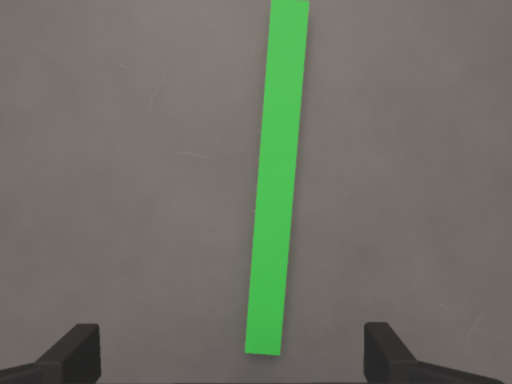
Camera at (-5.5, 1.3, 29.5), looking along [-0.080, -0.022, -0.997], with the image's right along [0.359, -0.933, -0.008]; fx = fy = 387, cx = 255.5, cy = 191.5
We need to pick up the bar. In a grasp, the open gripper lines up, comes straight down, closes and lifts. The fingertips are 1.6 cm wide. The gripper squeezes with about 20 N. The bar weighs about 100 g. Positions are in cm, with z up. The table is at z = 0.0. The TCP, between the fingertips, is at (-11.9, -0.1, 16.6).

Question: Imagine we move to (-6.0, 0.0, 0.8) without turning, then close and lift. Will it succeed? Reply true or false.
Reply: true

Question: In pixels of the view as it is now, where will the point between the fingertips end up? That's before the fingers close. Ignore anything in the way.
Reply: (273, 172)

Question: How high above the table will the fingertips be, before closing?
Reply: 0.8 cm

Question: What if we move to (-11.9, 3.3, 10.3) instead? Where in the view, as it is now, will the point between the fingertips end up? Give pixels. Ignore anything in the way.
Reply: (177, 264)
